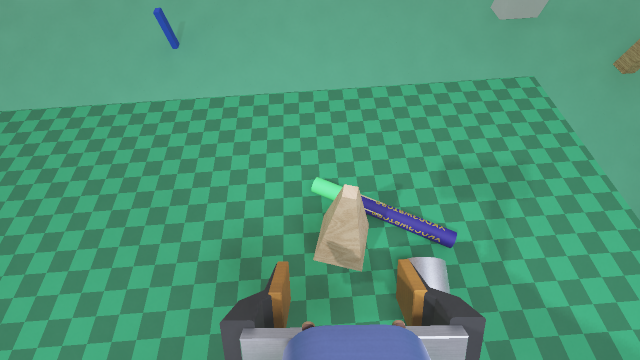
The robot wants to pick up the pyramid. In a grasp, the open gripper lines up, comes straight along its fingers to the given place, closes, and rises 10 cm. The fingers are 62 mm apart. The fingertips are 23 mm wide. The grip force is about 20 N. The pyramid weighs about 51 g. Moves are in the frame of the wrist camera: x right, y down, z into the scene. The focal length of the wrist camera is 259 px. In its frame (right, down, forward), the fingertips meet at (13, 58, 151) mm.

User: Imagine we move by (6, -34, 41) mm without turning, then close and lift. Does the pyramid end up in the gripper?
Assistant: Yes.

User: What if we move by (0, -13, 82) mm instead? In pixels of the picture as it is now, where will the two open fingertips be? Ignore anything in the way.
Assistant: (300, 230) and (369, 229)

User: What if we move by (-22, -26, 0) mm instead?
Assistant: (251, 235) and (358, 233)

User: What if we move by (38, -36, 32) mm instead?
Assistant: (348, 212) and (437, 211)

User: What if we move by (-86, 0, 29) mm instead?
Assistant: (171, 264) and (259, 262)
